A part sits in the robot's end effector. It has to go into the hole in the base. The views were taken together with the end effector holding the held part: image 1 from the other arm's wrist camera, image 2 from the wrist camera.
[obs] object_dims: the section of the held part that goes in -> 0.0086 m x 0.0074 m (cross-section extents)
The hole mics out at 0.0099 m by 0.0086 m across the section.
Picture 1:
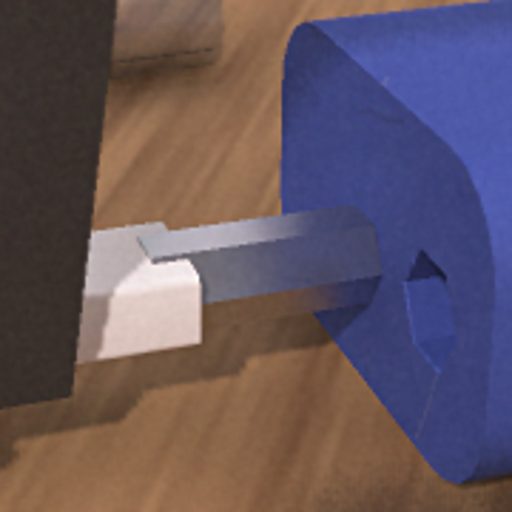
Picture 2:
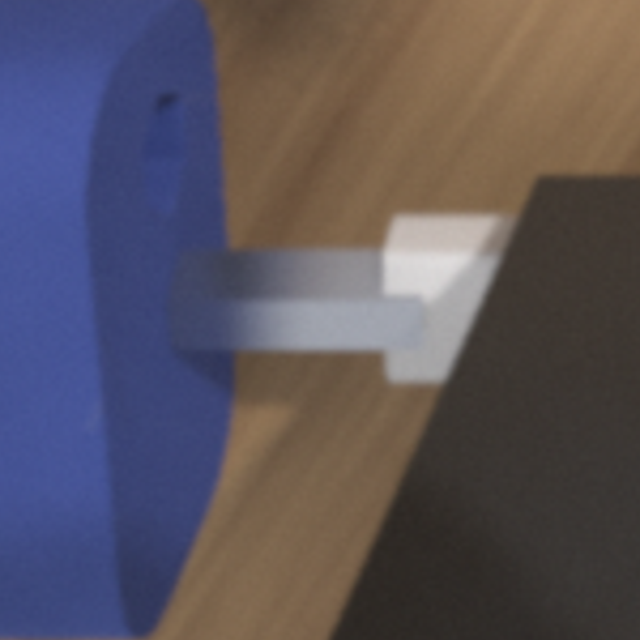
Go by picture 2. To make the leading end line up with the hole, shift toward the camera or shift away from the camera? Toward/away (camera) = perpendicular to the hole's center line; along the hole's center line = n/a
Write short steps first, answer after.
Picture 2: leading end at [183, 297], hole at [165, 153]
Picture 1: leading end at [364, 252], hole at [428, 310]
Let g be the gap along the axis, d the offset away from picture 2's camera, and s the offset downward in picture 2
s ≈ 10.8 mm
In picture 2 it looks 2.3 mm out along the axis: 0.95 g + 0.31 d - 0.02 s = 2.3
In picture 1 it looks -5.8 mm across the axis (down is positive): 0.49 d - 0.87 s = -5.8
Solving: g = 0.3 mm, d = 7.3 mm
Final answer: toward
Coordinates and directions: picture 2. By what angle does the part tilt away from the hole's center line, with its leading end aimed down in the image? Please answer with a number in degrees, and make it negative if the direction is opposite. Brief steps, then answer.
Leading end at [183, 297]
20 mm back along its center line: [435, 297]
If it were straight, that would be at [435, 297]
The difference has a component of 0.0 px up in the image
At about 13.37 px/mm, that's 0.0 / 13.37 = 0.0 mm
Its tail end leans asin(0.0 / 20) = 0° that way
Final answer: 0
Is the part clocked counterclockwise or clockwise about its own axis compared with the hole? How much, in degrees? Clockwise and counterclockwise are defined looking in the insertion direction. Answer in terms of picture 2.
0°
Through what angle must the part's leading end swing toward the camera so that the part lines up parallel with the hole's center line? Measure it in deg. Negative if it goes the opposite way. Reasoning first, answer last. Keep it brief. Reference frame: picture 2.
If it were straight, the part would be seen about 73° from end-on
It's seen about 73° from end-on
Its tail end leans 73 - 73 = 0°
Final answer: 0
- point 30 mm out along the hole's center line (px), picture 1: [59, 372]
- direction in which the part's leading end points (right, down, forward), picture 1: [0.95, -0.14, 0.29]
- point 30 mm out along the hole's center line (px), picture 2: [557, 153]
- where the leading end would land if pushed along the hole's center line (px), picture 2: [181, 297]
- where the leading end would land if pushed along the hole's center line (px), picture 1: [365, 252]
